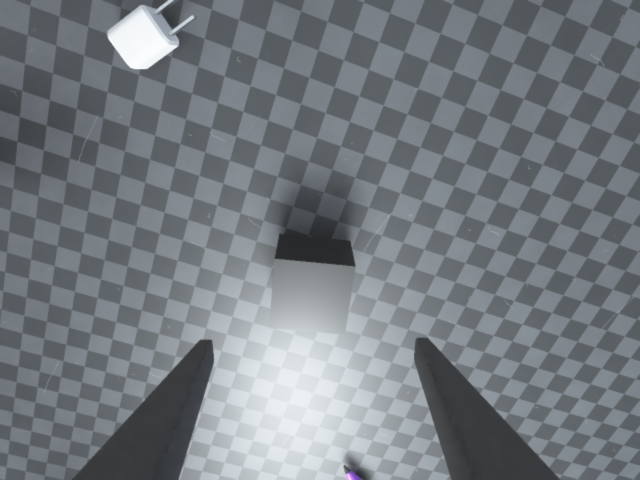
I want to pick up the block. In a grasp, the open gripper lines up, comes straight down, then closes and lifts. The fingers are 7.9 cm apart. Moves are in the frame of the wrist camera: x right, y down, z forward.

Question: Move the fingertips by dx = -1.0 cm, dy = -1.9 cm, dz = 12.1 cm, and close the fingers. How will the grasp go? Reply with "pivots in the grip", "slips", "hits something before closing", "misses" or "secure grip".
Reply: secure grip

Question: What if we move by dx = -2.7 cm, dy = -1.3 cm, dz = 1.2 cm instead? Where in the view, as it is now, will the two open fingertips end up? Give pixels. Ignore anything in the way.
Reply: (156, 310) and (344, 309)

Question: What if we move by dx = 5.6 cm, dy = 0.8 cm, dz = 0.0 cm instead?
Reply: (357, 370) and (558, 368)

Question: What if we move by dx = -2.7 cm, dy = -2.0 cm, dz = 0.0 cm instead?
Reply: (145, 298) and (347, 297)

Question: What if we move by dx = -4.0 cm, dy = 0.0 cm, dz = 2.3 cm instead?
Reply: (134, 337) and (312, 335)
